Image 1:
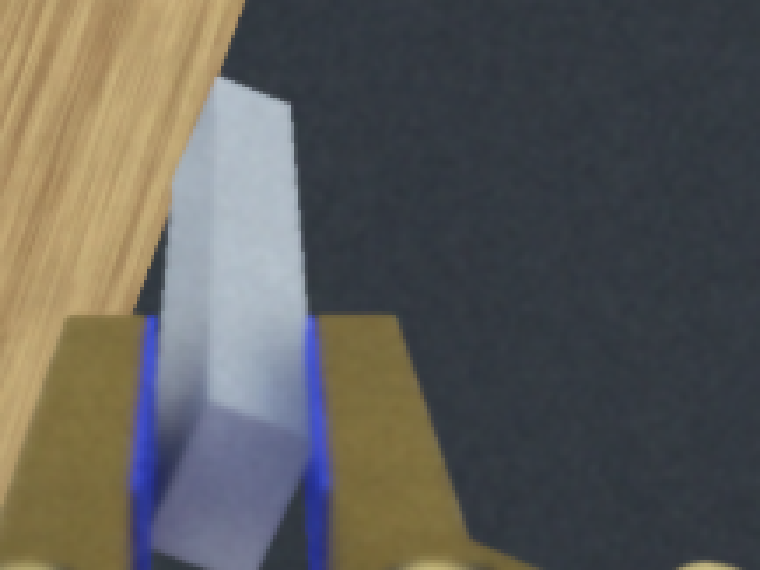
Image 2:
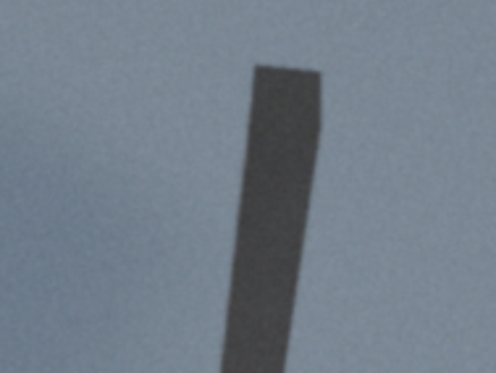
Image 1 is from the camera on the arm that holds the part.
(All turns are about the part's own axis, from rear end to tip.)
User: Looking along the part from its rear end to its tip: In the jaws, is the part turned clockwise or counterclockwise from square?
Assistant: Clockwise
